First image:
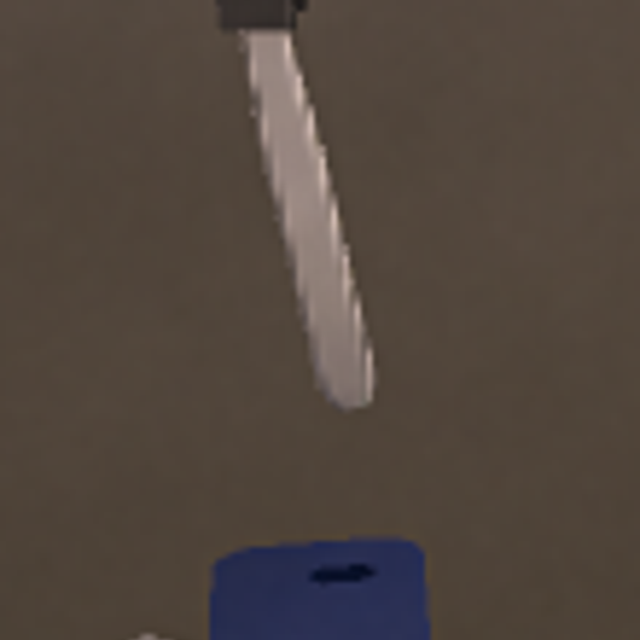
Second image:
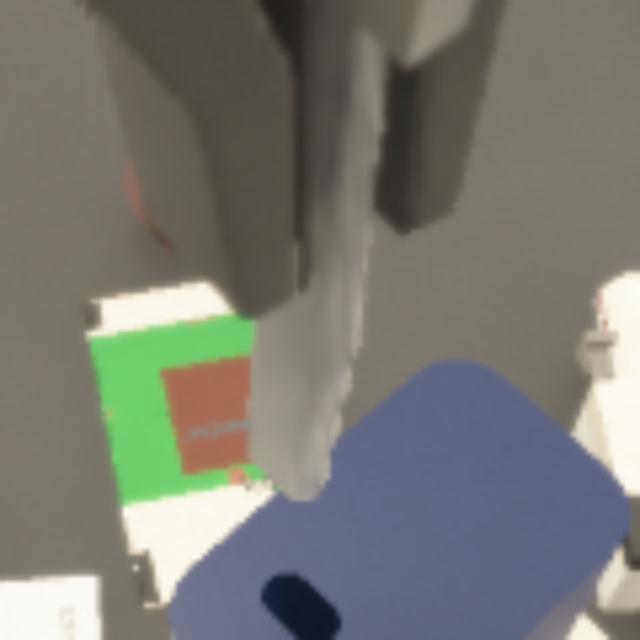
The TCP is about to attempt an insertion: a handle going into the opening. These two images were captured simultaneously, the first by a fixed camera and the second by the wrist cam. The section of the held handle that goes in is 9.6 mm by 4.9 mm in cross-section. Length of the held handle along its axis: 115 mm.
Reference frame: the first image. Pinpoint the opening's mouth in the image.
x=342, y=574
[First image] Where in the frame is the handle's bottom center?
x=353, y=406
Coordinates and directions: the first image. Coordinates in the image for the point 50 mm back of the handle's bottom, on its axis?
x=281, y=109
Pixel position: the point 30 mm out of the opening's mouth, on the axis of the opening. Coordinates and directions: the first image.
x=327, y=407
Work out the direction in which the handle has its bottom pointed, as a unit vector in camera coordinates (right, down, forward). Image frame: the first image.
[0.20, 0.94, 0.28]
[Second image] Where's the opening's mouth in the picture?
x=301, y=608
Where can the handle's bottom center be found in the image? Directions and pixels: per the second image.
x=284, y=474
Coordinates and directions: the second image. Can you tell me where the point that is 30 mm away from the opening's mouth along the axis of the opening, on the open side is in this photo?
x=313, y=498
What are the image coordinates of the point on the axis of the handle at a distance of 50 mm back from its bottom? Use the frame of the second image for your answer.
x=311, y=287
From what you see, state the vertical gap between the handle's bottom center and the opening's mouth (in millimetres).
29.8 mm
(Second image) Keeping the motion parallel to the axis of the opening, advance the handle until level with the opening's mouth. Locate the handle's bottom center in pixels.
x=276, y=586
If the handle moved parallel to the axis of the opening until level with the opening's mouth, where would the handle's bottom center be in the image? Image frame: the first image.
x=367, y=572
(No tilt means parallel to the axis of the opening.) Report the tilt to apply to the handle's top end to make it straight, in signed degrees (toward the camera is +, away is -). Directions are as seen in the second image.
-12°
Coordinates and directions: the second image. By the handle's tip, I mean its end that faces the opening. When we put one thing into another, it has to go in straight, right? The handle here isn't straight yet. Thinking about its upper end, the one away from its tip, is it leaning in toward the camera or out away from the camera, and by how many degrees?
In toward the camera, 12 degrees.
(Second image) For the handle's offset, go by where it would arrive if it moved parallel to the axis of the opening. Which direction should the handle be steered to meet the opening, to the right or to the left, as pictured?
It should be steered to the right.
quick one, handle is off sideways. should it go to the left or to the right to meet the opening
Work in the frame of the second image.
to the right
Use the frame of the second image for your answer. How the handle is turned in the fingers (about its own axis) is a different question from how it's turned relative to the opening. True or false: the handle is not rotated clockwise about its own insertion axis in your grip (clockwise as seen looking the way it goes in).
True
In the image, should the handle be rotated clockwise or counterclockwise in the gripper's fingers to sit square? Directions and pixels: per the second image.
clockwise
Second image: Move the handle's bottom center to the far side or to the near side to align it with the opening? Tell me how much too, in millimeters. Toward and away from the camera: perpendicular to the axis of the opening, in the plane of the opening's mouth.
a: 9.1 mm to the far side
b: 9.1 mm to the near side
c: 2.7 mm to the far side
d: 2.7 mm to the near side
d
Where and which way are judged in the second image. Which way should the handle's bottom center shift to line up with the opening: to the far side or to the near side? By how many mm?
Near side, 2.7 mm
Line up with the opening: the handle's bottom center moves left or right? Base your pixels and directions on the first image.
Left
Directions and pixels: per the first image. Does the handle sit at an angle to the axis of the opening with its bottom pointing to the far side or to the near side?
Near side
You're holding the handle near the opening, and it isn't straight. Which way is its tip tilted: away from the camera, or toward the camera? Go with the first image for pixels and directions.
toward
